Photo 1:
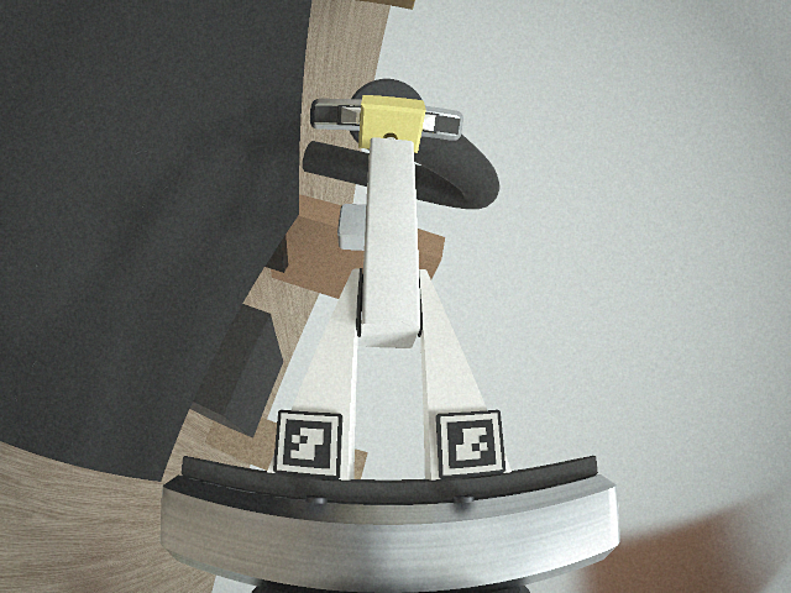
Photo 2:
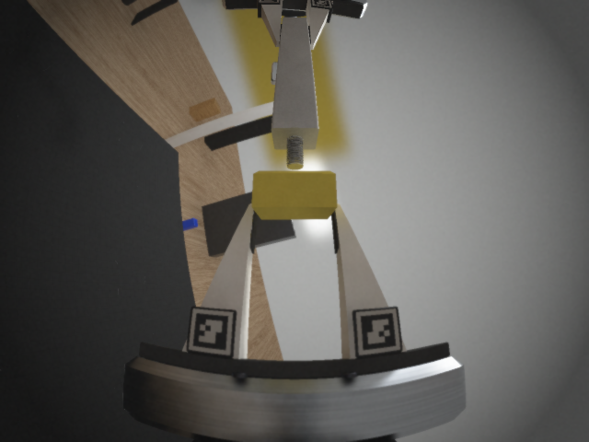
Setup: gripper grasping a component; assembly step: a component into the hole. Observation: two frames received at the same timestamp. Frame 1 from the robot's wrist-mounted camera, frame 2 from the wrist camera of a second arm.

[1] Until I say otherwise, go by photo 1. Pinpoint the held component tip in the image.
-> (390, 143)

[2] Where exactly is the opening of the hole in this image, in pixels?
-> (390, 139)

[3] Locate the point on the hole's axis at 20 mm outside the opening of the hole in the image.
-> (389, 157)

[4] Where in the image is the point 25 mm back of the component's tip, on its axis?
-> (389, 167)

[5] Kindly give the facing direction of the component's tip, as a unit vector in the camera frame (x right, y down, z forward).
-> [-0.01, -0.84, 0.54]

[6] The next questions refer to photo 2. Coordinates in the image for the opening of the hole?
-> (295, 176)

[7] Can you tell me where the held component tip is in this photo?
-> (295, 166)

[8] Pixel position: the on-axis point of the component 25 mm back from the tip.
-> (295, 121)

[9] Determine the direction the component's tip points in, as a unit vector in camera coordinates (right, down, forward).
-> [0.00, 0.99, -0.17]

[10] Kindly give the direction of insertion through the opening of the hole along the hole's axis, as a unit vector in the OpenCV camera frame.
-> [0.00, 0.99, -0.17]

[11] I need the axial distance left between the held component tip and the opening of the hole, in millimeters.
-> 5

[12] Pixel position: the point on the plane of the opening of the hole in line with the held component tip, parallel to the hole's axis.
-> (295, 176)

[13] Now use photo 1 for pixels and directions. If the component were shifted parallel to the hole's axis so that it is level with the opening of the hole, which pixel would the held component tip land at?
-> (390, 139)

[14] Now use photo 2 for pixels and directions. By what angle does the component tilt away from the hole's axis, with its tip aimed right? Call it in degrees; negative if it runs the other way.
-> 0

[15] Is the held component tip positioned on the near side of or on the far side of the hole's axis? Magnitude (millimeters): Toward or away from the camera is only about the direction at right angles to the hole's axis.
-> 0 mm

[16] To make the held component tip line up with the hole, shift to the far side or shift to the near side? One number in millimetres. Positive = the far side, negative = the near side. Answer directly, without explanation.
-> 0
